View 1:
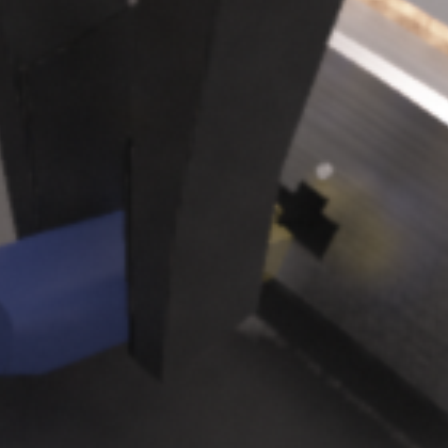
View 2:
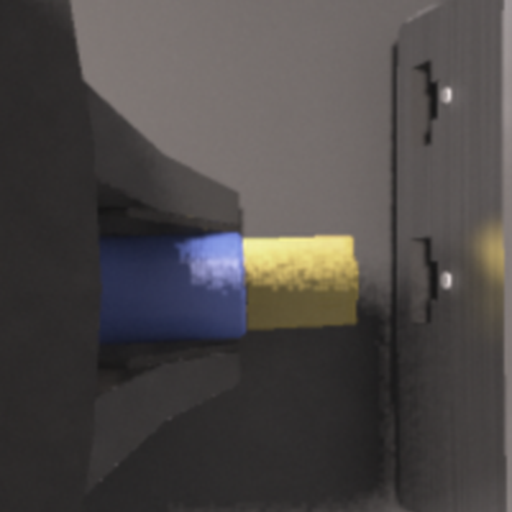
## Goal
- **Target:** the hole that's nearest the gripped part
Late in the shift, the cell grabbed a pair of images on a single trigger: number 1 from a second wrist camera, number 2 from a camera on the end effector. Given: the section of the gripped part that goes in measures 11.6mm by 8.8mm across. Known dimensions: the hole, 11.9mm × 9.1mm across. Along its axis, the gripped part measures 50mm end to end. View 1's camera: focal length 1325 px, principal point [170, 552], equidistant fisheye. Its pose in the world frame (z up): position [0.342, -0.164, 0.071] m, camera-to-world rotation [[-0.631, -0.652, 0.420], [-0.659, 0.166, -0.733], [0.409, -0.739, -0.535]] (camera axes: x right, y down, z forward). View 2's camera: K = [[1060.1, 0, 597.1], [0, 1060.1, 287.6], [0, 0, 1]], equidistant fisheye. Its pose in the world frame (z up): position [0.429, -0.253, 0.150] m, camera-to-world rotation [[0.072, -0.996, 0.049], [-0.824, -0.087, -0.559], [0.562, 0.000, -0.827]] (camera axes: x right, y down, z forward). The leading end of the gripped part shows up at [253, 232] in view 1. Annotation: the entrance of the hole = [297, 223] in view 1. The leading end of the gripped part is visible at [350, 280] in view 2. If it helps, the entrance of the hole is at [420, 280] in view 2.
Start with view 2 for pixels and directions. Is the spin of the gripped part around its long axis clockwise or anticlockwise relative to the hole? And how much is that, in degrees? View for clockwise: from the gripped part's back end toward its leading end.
0°
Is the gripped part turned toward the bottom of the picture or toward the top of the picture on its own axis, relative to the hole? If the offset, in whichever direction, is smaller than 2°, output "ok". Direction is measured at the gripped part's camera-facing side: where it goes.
ok
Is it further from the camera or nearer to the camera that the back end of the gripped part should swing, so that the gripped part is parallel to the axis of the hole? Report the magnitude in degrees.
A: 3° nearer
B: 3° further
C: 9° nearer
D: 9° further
C
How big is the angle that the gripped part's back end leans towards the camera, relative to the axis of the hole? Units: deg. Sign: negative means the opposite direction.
-9
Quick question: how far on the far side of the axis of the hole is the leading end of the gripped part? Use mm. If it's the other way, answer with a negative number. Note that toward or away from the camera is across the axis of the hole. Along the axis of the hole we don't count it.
1.2
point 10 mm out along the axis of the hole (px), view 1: [258, 225]
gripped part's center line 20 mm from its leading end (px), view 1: [156, 263]
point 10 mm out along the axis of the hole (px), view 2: [353, 281]
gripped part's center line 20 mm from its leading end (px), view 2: [203, 286]
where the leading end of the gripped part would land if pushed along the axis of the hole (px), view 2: [417, 279]
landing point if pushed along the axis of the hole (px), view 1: [292, 230]
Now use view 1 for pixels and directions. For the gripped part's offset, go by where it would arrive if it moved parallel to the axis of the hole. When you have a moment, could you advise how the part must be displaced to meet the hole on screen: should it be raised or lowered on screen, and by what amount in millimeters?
Raised, 0.9 mm
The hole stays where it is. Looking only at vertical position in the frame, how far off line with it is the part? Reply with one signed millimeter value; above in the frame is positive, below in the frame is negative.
-0.9 mm
